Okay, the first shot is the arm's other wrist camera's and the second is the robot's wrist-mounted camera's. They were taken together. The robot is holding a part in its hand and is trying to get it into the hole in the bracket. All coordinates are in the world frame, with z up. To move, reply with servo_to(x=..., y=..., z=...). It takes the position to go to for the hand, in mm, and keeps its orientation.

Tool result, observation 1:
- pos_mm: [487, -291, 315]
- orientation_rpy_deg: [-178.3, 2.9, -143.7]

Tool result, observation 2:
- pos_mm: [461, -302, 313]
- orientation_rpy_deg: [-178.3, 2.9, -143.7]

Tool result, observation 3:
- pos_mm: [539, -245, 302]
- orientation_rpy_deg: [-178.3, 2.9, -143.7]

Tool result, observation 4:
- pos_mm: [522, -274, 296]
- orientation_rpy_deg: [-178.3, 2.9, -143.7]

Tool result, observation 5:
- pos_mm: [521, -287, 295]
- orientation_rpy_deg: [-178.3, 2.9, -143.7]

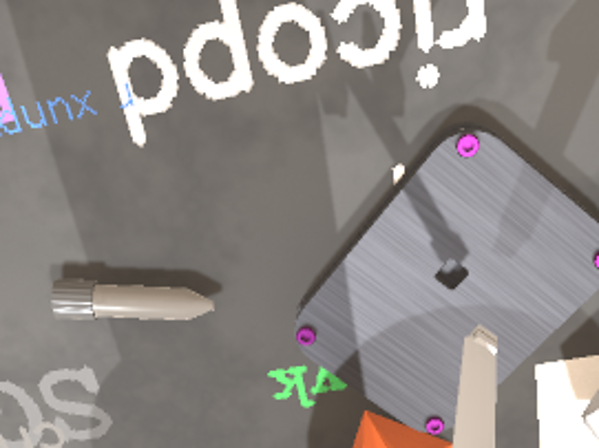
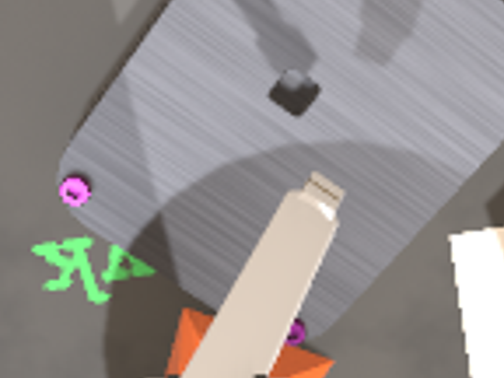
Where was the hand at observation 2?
[461, -302, 313]
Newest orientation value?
[-178.3, 2.9, -143.7]
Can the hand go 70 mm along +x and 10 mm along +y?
servo_to(x=591, y=-277, z=295)
